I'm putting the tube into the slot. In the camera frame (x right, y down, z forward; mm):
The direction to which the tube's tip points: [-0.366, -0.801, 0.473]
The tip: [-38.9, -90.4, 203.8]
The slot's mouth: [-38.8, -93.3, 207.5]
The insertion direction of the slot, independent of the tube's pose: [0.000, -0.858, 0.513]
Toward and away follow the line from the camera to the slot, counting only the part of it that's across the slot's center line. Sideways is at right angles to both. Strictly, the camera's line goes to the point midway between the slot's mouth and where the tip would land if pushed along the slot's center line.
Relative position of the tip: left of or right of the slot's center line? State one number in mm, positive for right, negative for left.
-1
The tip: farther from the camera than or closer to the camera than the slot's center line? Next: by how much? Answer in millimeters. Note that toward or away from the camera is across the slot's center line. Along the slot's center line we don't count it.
Closer, 2 mm
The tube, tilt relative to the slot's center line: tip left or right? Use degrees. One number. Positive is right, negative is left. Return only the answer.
-21
